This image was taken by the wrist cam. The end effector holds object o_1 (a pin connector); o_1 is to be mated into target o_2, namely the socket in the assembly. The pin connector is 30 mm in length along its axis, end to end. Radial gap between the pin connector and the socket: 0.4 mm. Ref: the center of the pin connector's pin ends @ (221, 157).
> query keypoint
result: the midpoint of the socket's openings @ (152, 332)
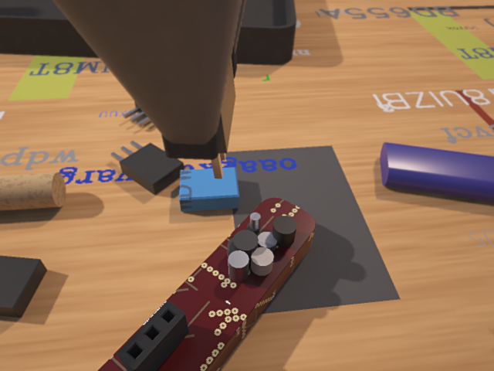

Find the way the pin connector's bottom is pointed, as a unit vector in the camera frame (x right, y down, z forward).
[0.07, 0.64, 0.77]
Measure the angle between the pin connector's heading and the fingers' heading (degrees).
7
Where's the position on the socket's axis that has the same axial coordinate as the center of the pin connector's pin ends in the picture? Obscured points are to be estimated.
(120, 247)
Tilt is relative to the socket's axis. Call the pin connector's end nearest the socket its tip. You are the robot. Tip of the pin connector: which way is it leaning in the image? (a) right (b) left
a
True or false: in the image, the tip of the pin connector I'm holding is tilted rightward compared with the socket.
True
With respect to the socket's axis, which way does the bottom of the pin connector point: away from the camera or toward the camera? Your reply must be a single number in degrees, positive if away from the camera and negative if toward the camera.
4
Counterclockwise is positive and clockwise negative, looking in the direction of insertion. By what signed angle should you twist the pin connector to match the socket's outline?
-32°
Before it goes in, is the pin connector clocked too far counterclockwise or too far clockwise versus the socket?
counterclockwise
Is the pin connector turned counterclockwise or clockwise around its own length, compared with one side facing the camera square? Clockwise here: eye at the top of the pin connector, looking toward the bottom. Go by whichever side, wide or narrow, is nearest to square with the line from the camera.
Clockwise
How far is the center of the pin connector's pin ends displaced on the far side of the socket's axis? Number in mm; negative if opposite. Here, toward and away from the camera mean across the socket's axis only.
18.4
